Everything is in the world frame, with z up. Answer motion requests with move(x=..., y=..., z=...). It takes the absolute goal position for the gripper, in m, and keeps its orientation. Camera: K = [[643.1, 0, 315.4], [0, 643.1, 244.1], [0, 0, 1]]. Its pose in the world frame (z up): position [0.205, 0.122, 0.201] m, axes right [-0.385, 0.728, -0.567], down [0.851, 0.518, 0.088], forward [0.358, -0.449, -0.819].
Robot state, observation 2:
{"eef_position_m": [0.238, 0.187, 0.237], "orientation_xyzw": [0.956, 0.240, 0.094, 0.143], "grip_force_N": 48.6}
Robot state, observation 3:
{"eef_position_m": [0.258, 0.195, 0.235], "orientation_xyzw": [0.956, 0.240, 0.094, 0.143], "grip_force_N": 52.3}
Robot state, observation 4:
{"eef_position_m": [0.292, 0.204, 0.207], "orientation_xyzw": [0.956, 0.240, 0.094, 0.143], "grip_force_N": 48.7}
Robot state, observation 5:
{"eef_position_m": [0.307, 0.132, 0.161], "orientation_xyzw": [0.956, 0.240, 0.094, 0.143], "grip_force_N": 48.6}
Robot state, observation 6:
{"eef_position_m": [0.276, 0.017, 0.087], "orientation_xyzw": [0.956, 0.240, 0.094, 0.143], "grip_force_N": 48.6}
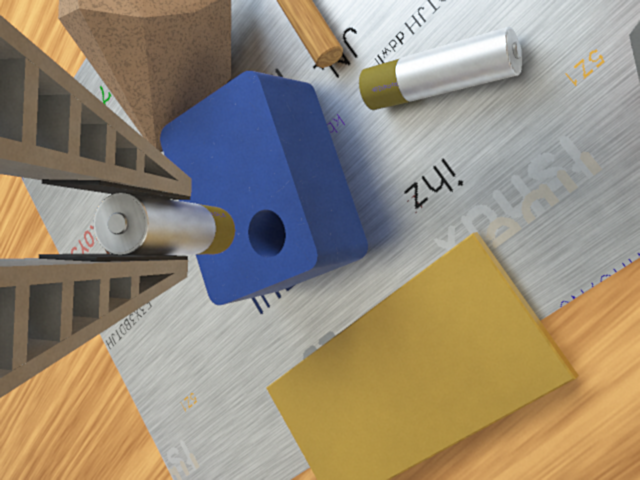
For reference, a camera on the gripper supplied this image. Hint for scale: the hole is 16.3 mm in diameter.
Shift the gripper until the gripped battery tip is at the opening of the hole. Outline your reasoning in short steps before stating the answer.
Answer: Now at [0.276, 0.017, 0.087]
Move by [0.003, 0.000, -0.027]
x: 0.276 + 0.003 = 0.279
y: 0.017 + 0.000 = 0.017
z: 0.087 - 0.027 = 0.060
=> move(x=0.279, y=0.017, z=0.060)
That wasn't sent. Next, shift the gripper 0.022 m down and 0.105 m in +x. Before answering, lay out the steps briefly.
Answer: Now at [0.276, 0.017, 0.087]
Move by [0.105, 0.000, -0.022]
x: 0.276 + 0.105 = 0.381
y: 0.017 + 0.000 = 0.017
z: 0.087 - 0.022 = 0.065
=> move(x=0.381, y=0.017, z=0.065)
